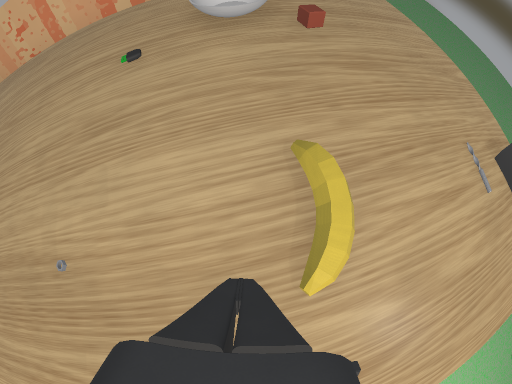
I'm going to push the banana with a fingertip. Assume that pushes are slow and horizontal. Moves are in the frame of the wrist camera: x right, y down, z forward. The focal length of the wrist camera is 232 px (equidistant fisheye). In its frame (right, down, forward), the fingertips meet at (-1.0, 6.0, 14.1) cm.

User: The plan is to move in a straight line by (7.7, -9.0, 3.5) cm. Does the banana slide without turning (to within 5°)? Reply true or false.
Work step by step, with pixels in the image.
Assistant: The push goes from (241, 284) to (340, 154).
In the image, it goes mostly up.
The center of mass is at (327, 207).
The push's line passes left of the center of mass.
Pushing up, left of the center of mass, turns it clockwise.
Answer: false

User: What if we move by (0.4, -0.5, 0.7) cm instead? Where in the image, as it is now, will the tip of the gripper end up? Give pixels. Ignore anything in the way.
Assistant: (247, 273)
